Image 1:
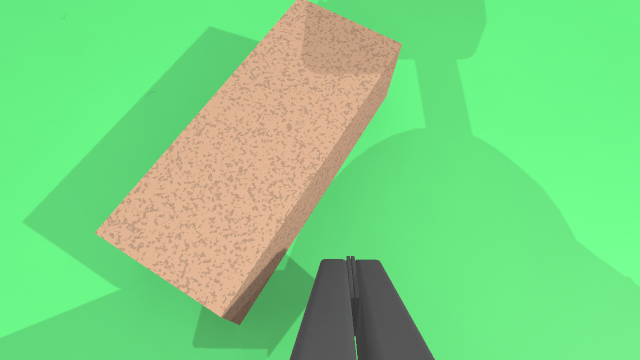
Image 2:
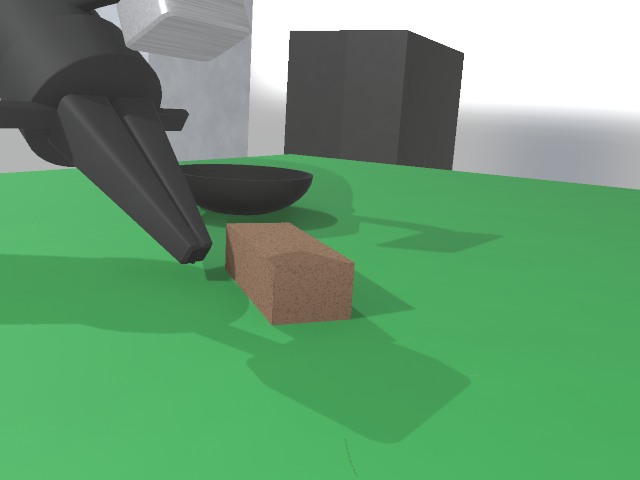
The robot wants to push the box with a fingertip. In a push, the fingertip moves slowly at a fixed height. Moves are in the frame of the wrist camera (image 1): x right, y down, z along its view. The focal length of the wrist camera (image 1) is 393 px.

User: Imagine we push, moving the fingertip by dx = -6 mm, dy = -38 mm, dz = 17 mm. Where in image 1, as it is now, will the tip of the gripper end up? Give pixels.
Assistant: [324, 135]

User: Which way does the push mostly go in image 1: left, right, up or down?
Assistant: up

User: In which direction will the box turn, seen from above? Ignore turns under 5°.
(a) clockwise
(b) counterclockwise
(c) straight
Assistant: b
